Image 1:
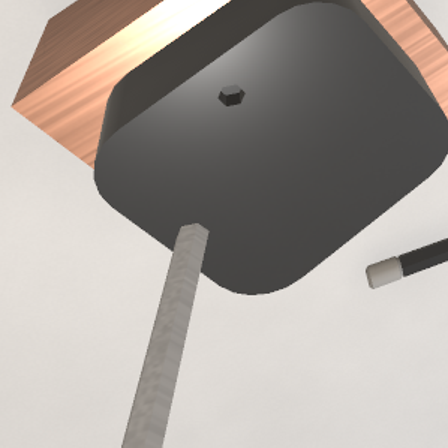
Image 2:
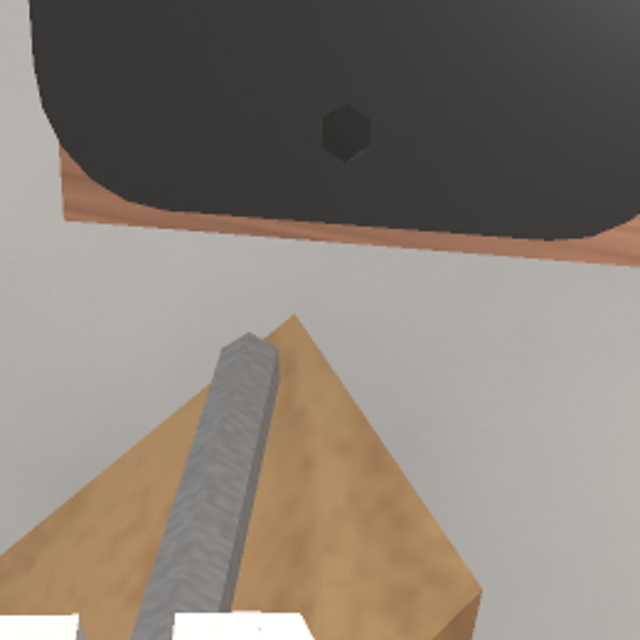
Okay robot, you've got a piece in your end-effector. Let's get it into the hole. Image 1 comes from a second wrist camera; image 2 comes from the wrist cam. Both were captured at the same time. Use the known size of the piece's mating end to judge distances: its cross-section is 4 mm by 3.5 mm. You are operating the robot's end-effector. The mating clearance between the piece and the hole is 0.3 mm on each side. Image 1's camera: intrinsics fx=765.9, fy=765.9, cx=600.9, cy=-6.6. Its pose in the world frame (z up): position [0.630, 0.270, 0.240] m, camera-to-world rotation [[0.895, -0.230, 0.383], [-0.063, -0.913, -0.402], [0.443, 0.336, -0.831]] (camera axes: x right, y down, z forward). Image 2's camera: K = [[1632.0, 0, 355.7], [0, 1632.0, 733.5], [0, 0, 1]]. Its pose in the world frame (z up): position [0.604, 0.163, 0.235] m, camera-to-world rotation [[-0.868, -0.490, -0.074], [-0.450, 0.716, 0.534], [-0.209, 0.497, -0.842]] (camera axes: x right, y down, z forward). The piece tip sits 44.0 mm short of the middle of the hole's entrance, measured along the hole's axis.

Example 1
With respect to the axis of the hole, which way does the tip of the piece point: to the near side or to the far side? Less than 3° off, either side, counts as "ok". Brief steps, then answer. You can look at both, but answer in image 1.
Tip at (193, 233)
20 mm back along its center line: (163, 356)
If it were straight, that would be at (193, 338)
The difference has a component of 13.3 px to the far side
At about 7.08 px/mm, that's 13.3 / 7.08 = 1.9 mm
Its back end leans asin(1.9 / 20) = 5° that way, so its tip points to the near side
Answer: near side
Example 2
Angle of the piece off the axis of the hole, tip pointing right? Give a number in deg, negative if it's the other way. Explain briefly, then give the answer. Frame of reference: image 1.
Tip at (193, 233)
20 mm back along its center line: (163, 356)
If it were straight, that would be at (193, 338)
The difference has a component of 31.3 px left
At about 10.38 px/mm, that's 31.3 / 10.38 = 3.0 mm
Its back end leans asin(3.0 / 20) = 9° that way, so its tip points right
Answer: 9
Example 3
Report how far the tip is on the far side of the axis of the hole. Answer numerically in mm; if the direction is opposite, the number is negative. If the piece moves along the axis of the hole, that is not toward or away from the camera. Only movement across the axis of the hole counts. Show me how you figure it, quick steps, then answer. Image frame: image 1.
Image 1: tip at (193, 233), hole at (231, 95)
Image 2: tip at (251, 362), hole at (346, 133)
Let g be the gap along the axis, d the offset away from image 1's camera, and s the offset to the right in image 1
s ≈ -6.2 mm
In image 1 it looks 17.7 mm out along the axis: 0.45 g + 0.89 d + 0.04 s = 17.7
In image 2 it looks 12.9 mm out along the axis: 0.28 g - 0.94 d + 0.18 s = 12.9
Solving: g = 43.7 mm, d = -1.9 mm
Answer: -1.9
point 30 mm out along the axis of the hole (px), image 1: (239, 182)
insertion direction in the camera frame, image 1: [-0.44, -0.34, 0.83]
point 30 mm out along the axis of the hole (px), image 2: (251, 216)
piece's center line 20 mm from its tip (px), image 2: (217, 493)
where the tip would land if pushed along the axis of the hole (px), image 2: (388, 202)
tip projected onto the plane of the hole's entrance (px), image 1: (193, 89)
